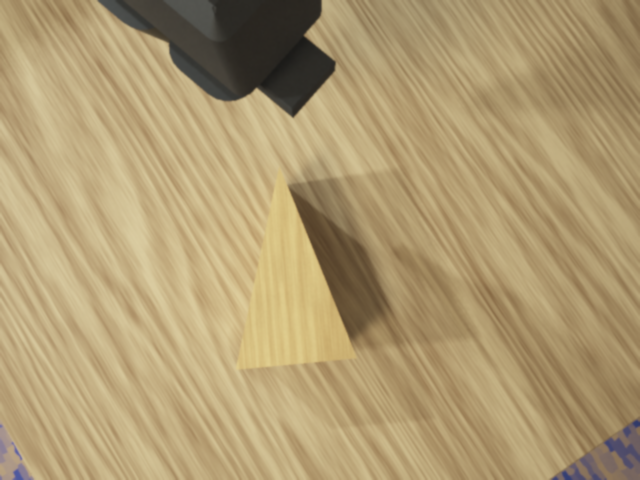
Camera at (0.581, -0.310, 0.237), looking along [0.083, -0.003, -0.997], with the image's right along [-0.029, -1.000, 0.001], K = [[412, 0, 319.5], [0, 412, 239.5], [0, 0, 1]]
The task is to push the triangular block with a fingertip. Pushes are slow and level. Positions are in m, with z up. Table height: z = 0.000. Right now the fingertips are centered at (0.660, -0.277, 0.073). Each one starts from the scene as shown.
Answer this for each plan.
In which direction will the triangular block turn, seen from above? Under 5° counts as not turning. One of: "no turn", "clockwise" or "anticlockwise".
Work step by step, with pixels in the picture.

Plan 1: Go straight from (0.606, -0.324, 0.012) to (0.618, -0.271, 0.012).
Center of mass: (293, 294)
Path: (344, 229) to (247, 209)
Looking along the push, its line passes 0.040 m right of the center of mass.
Pushing on the right turns it counterclockwise.
Answer: anticlockwise

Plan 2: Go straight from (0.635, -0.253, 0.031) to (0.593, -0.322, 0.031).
Center of mass: (293, 294)
Path: (204, 171) to (342, 250)
Looking along the push, its line passes 0.032 m left of the center of mass.
Pushing on the left turns it clockwise.
Answer: clockwise

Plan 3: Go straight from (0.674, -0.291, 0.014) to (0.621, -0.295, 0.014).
Center of mass: (293, 294)
Path: (281, 108) to (289, 203)
Looking along the push, its line passes 0.002 m left of the center of mass.
That leaves almost no lever to turn it.
Answer: no turn
